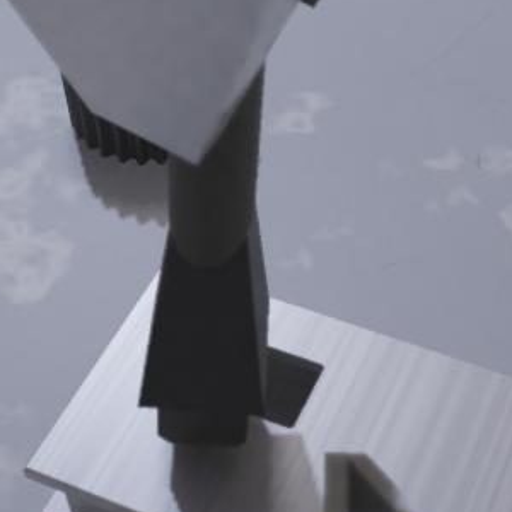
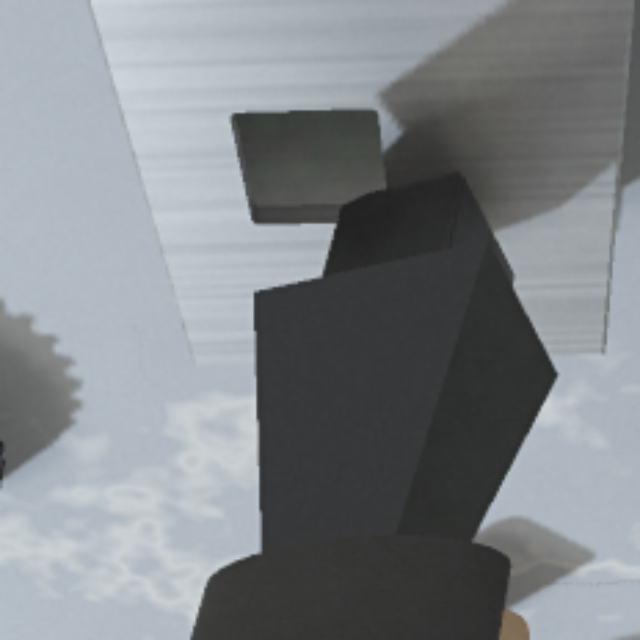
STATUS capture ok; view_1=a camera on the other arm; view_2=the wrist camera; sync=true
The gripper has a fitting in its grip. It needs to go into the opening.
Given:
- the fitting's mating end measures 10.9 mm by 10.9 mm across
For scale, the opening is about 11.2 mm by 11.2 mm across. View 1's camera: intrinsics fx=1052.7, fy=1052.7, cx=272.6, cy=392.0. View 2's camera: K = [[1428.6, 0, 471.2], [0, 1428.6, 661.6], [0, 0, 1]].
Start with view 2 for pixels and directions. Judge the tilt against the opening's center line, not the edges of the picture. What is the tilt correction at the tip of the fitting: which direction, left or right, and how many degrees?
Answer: Left, 9.5°

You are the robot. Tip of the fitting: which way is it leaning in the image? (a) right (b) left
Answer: a

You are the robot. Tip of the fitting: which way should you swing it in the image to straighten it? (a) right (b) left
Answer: b

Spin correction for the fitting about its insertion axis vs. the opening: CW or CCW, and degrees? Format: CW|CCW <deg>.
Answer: CW 22.0

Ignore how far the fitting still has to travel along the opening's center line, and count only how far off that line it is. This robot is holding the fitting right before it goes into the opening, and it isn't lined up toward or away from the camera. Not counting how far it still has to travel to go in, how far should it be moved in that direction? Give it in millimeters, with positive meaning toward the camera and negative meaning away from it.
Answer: +4 mm

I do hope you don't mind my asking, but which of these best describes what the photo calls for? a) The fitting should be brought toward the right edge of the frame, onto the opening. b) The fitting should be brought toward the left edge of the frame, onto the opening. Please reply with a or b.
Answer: b

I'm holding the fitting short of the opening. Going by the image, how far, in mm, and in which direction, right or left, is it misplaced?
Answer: 10 mm, right
